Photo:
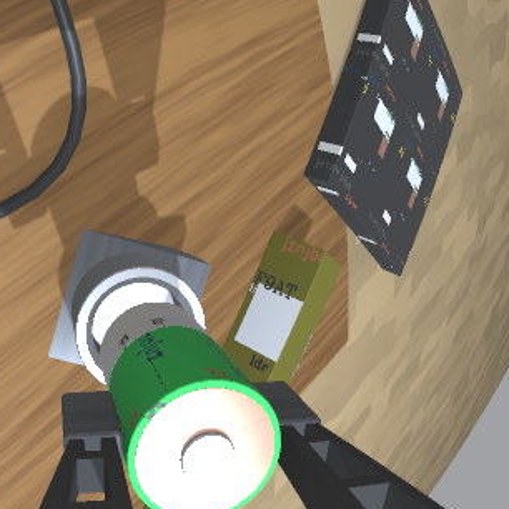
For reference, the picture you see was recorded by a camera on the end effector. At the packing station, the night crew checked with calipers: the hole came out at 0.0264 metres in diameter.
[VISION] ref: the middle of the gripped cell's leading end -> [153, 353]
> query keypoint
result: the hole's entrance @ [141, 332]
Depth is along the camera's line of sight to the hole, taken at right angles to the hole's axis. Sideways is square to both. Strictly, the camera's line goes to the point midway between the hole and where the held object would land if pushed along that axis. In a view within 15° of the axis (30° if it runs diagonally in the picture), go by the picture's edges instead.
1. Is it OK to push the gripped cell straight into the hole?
Yes. It's lined up and straight, so push it straight in.
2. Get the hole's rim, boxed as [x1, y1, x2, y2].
[93, 284, 189, 378]
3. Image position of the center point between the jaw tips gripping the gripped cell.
[177, 404]
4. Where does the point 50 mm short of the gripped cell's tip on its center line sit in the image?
[207, 456]
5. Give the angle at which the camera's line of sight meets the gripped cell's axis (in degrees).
22°
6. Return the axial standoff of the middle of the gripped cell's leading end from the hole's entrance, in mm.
17 mm
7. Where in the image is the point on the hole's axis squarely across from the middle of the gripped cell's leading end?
[153, 353]
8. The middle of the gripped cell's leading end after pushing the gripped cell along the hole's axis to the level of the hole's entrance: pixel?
[141, 332]
